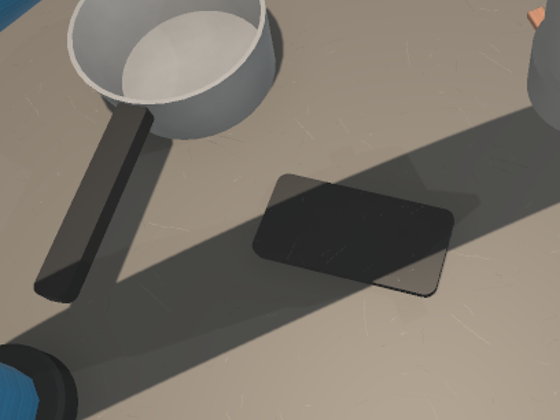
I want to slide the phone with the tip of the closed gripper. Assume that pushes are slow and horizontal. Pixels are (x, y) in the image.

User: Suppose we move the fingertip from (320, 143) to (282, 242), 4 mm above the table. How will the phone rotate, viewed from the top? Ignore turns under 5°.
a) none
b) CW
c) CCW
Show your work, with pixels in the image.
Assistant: In the image, it goes mostly down.
The center of mass is at (354, 233).
The push's line passes left of the center of mass.
Pushing down, left of the center of mass, turns it counterclockwise.
Answer: c
